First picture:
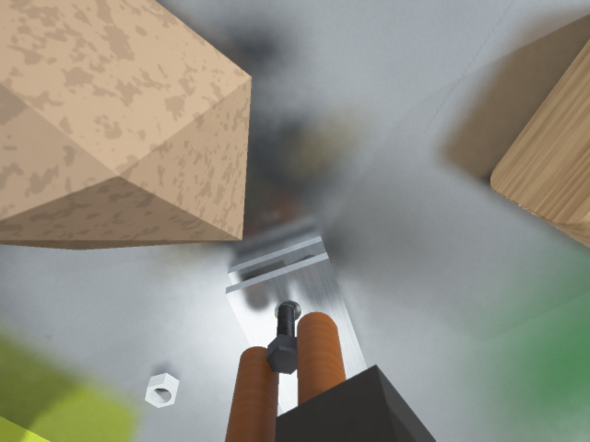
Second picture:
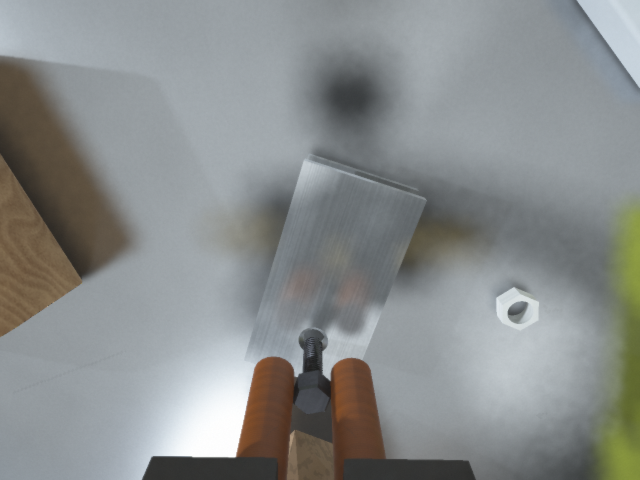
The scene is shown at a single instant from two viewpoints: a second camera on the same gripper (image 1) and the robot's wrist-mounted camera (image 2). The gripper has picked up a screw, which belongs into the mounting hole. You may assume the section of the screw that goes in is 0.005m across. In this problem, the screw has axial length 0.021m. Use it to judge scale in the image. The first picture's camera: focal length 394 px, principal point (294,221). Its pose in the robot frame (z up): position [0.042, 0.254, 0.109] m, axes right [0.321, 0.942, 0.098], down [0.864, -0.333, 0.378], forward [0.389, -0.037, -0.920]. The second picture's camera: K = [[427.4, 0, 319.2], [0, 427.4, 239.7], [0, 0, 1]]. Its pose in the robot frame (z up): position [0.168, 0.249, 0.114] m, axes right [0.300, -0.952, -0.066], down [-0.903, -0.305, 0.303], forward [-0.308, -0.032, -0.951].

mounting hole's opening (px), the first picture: (287,311)
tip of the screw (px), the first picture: (286,310)
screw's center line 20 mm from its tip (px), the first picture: (284,359)
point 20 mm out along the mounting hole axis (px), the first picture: (294,360)
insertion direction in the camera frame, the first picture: [-0.10, -0.38, 0.92]
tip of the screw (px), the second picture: (313,344)
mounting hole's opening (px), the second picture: (313,340)
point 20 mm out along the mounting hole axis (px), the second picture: (306,388)
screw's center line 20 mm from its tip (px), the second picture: (312,397)
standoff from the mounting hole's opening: 0.4 mm
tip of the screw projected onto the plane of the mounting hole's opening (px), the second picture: (313,343)
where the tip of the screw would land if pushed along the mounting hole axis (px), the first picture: (286,310)
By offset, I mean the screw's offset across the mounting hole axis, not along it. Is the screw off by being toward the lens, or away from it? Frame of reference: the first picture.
Toward the lens, 0.7 mm.
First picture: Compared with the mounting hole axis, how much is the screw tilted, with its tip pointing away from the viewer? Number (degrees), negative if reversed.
1
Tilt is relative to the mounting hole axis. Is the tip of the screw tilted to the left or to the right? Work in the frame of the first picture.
The tip is tilted to the right.
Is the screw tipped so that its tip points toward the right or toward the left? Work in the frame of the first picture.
Its tip points toward the right.
